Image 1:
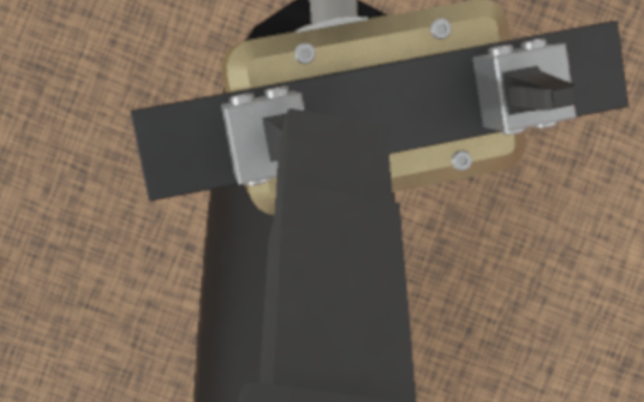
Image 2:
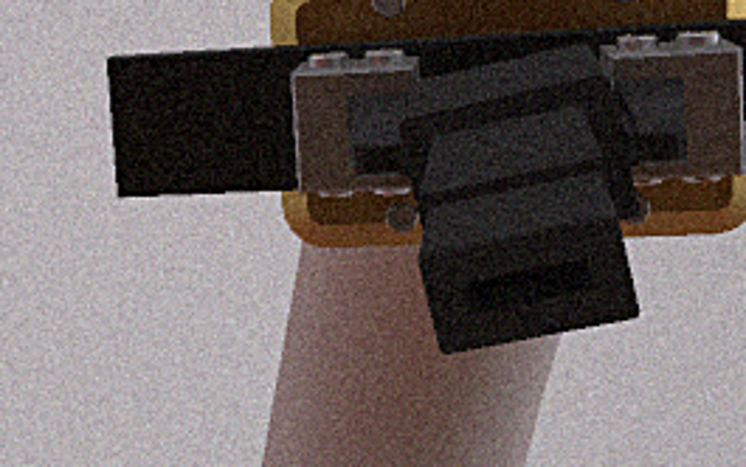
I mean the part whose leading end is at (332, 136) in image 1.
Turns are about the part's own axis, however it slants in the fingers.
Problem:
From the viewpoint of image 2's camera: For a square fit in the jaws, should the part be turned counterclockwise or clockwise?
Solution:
clockwise
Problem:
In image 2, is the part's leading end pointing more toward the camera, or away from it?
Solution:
toward
